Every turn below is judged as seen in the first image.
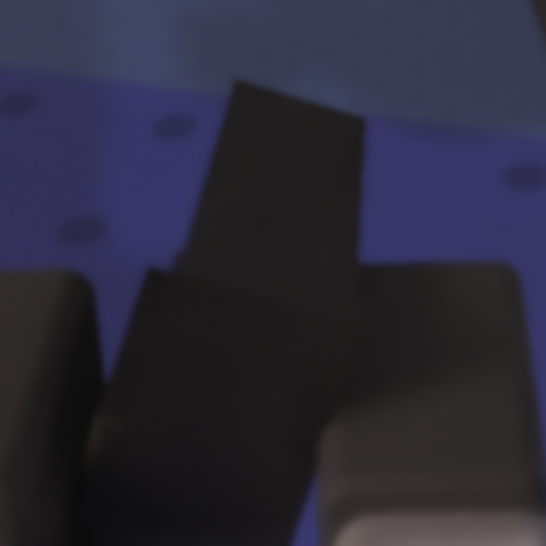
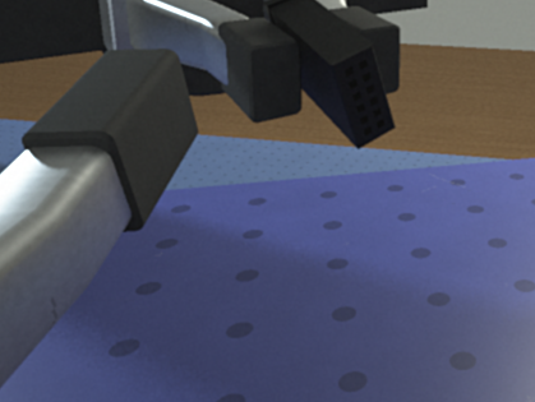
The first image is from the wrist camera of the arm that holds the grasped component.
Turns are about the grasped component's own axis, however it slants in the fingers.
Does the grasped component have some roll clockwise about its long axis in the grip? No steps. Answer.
Yes

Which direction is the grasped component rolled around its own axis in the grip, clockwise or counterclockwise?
Clockwise
